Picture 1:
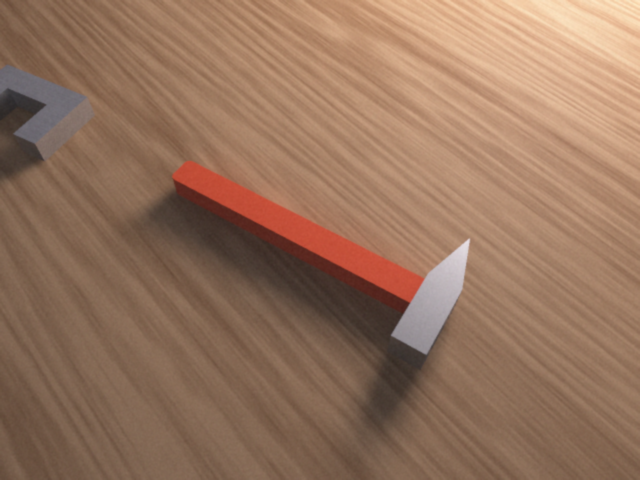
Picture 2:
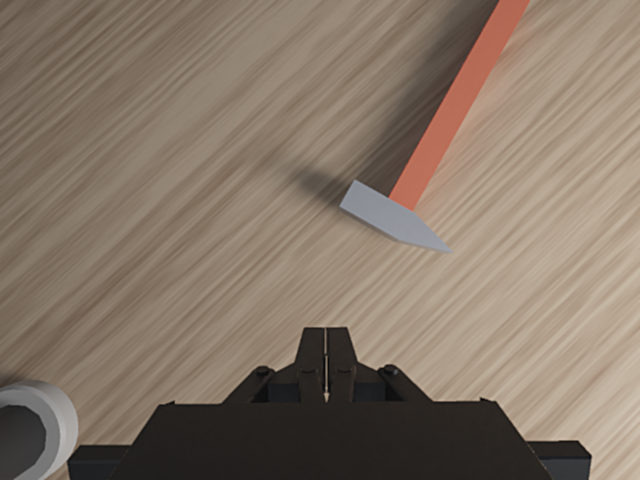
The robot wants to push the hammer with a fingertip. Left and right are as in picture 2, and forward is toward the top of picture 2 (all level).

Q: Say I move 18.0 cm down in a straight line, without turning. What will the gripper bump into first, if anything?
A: Nothing
